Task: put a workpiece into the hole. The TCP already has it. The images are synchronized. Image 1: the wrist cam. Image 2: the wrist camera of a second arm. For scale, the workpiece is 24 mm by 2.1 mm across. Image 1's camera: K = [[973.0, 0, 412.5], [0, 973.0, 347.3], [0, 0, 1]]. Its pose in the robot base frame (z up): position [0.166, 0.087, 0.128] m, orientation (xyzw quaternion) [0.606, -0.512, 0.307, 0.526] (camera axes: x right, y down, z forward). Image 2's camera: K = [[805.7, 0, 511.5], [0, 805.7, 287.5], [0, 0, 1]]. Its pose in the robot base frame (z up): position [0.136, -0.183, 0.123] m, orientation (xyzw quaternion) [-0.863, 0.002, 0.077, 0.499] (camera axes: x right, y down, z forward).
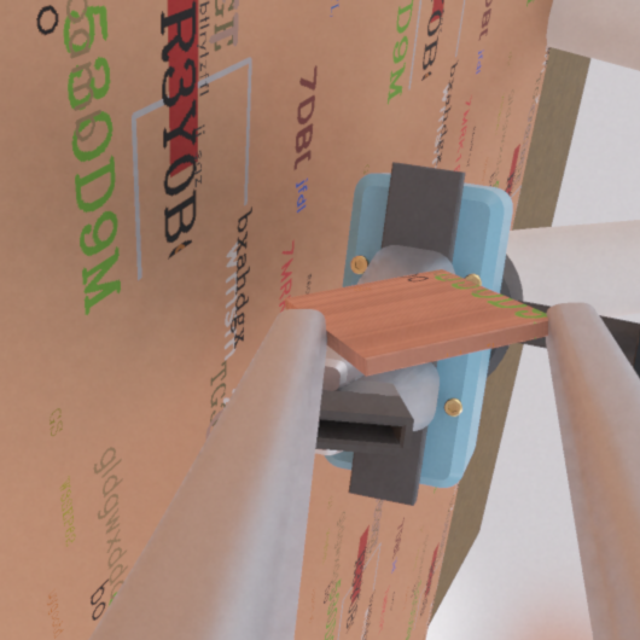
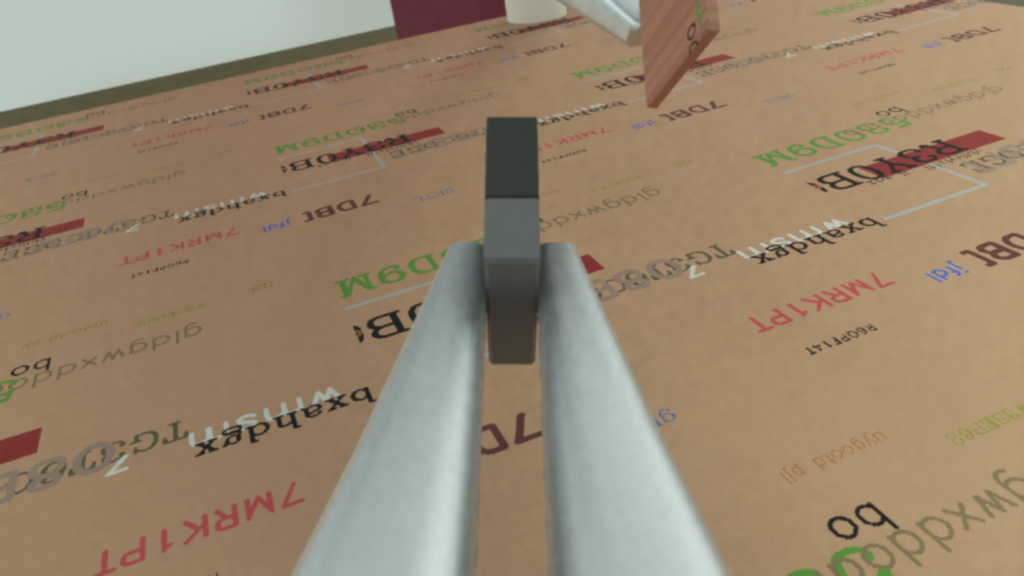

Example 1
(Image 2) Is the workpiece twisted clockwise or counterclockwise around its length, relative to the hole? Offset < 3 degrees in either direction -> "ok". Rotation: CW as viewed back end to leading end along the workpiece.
Counterclockwise
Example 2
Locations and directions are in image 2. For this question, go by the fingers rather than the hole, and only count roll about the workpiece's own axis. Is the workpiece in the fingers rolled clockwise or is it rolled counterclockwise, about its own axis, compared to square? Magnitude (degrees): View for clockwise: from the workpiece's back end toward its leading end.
Counterclockwise, 3.6 degrees
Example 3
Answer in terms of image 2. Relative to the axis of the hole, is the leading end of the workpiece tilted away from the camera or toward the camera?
Away
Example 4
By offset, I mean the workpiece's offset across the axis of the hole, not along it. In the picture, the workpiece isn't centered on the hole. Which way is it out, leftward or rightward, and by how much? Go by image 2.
Rightward, 28.4 mm
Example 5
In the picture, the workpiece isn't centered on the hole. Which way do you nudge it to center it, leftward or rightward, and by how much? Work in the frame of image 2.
Leftward, 28.4 mm
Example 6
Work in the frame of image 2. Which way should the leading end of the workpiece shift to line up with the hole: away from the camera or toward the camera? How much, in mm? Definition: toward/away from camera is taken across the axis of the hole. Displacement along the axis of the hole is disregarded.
Toward, 4.7 mm
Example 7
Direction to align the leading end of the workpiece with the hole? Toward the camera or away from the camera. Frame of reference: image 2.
Toward
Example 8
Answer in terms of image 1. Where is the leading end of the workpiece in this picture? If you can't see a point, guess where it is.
(365, 290)
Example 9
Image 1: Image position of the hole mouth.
(329, 430)
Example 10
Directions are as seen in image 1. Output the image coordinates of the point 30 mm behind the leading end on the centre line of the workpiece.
(456, 341)
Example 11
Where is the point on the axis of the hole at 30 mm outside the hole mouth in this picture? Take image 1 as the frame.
(348, 493)
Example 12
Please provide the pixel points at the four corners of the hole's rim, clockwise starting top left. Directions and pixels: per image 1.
(257, 414), (402, 427), (400, 445), (255, 433)
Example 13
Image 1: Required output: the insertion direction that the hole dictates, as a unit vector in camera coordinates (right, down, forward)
[-0.17, -0.22, 0.96]
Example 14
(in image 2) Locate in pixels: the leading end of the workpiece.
(680, 72)
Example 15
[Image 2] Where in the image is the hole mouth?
(511, 183)
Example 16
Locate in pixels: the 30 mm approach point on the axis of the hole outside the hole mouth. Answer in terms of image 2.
(512, 48)
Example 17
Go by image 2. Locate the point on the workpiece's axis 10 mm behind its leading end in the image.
(676, 22)
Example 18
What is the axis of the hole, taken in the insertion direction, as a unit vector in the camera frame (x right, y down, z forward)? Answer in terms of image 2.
[0.00, 0.85, -0.53]
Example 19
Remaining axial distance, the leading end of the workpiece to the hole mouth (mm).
24.5 mm
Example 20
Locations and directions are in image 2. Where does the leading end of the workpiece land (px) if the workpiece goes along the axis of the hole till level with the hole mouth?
(698, 185)
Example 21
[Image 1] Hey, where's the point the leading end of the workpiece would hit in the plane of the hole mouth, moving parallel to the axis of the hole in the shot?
(348, 265)
